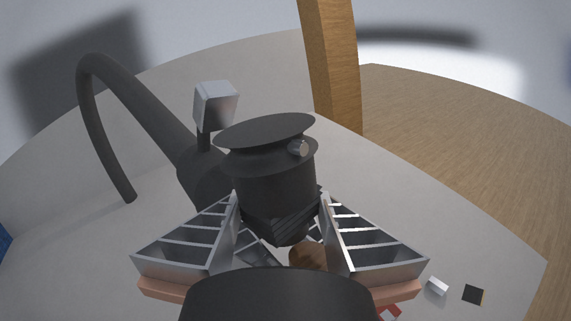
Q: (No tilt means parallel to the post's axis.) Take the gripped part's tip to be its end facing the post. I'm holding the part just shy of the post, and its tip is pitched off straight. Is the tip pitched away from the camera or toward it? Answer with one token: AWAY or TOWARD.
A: AWAY

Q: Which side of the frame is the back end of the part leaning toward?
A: Left

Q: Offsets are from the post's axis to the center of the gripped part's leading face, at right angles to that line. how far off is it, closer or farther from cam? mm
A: farther, 12.3 mm

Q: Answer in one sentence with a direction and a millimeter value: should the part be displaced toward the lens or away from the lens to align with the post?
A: It should be displaced 12.3 mm toward the lens.

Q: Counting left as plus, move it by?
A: -13.9 mm
